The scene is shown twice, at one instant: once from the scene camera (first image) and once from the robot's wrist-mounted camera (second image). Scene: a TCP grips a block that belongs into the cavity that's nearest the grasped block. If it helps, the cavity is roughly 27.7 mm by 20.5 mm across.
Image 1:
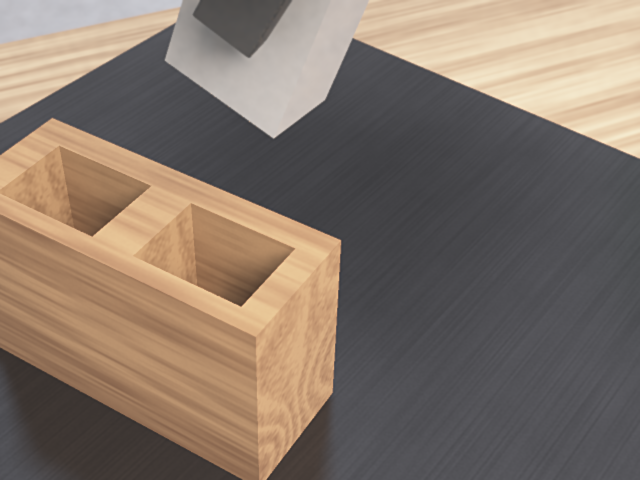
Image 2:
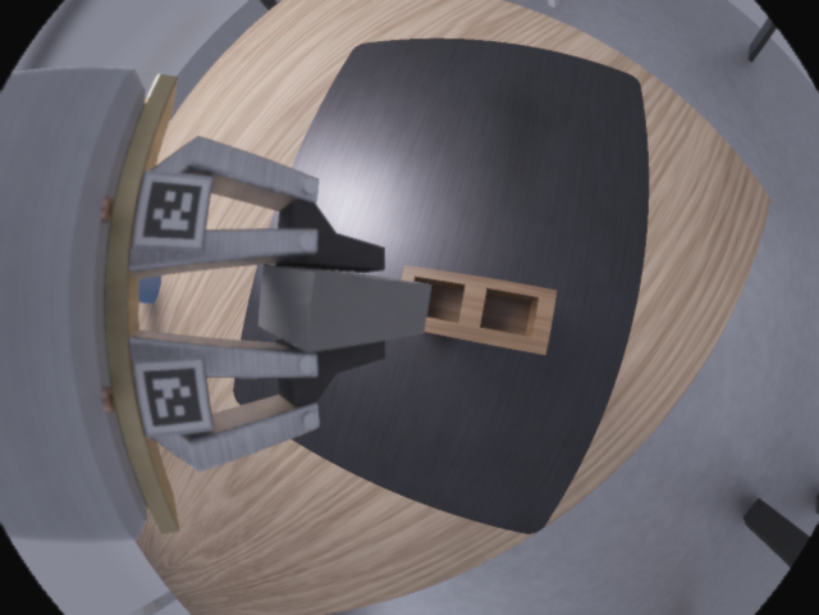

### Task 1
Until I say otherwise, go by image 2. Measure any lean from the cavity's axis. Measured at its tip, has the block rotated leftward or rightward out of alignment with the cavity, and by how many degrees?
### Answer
Rightward, 18°

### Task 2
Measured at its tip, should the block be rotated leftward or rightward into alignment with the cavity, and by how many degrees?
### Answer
Leftward, 18°

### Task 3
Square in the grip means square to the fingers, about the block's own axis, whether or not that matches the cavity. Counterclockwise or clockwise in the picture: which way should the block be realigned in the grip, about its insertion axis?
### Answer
counterclockwise

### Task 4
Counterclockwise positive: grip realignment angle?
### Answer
+10°

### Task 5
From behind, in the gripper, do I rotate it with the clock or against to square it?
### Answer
against

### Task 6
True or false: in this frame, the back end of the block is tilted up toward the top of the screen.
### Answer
False

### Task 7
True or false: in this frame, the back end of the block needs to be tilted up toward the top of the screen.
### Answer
True

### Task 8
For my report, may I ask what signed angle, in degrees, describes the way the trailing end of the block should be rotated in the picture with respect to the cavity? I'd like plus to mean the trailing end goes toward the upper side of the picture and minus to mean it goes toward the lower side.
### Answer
+3°

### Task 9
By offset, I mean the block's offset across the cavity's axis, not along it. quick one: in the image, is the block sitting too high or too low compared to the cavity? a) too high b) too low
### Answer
b

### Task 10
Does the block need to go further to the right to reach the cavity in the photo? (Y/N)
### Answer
Y

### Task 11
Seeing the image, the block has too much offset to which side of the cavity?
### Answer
The left

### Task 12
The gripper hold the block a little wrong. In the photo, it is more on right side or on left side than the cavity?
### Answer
Left side
